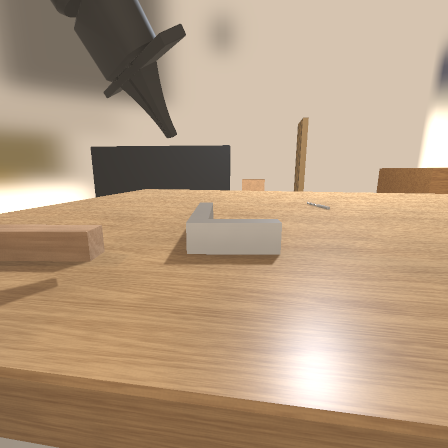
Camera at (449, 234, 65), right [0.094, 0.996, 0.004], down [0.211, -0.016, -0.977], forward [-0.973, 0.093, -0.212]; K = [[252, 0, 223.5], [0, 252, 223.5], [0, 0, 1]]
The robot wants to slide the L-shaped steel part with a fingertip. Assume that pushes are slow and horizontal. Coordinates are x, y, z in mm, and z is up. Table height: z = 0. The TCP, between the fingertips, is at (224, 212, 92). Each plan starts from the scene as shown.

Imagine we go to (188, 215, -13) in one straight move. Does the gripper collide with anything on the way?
Yes.

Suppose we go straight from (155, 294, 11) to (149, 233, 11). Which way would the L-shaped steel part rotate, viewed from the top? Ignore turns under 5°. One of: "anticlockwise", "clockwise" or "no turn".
anticlockwise

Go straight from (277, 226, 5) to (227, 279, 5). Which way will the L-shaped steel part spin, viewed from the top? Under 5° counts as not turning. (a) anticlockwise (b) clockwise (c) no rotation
a

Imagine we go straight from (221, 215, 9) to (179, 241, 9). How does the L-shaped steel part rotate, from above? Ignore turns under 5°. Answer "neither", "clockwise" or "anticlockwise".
clockwise

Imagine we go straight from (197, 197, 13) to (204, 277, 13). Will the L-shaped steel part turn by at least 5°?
Yes.

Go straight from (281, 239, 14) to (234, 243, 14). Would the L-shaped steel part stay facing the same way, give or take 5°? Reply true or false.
true

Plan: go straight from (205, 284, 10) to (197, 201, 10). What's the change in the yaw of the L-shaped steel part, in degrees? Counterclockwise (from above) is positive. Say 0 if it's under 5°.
37

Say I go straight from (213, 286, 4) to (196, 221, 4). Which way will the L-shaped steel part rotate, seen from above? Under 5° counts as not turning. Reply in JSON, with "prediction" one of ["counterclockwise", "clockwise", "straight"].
{"prediction": "counterclockwise"}

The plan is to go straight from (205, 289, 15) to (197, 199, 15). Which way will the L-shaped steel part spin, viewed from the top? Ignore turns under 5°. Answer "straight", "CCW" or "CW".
CCW
